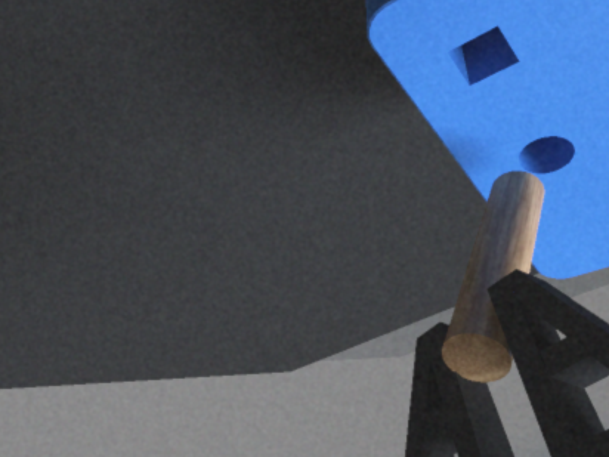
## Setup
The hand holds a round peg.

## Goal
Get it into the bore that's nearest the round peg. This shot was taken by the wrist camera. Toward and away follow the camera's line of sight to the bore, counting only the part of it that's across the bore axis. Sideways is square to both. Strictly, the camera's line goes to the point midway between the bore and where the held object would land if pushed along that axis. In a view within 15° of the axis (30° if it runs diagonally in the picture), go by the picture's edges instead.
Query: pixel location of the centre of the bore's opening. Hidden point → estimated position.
(546, 155)
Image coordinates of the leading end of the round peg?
(517, 191)
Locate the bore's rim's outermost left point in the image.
(519, 162)
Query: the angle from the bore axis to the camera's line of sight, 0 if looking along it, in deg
42
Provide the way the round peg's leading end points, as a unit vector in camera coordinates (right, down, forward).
[0.51, -0.53, 0.68]
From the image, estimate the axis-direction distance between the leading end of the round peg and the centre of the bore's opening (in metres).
0.0086
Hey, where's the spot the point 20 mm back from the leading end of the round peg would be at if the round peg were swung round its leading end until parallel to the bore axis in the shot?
(542, 293)
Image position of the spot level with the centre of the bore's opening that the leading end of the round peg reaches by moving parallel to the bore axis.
(508, 155)
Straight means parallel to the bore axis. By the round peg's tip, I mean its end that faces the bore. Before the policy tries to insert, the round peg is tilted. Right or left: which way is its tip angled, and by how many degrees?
Right, 11 degrees
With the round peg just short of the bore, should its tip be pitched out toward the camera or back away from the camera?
Out toward the camera
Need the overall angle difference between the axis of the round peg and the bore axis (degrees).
20
